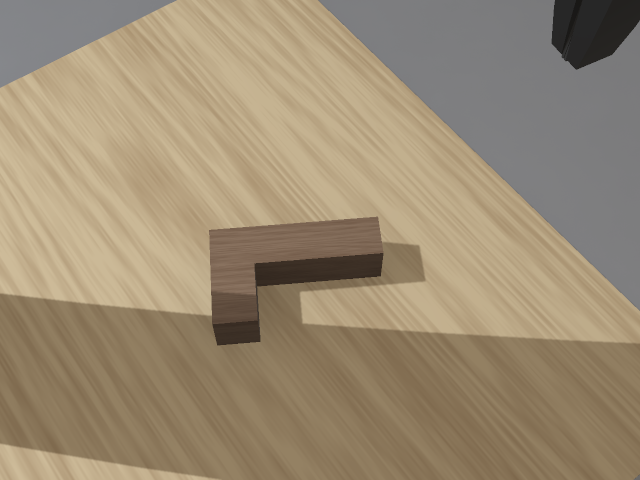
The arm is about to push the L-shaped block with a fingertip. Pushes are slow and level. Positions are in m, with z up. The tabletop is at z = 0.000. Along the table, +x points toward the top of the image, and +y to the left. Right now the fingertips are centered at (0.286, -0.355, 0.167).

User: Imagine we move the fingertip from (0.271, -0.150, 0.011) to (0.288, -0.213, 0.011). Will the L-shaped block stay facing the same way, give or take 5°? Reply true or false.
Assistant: false
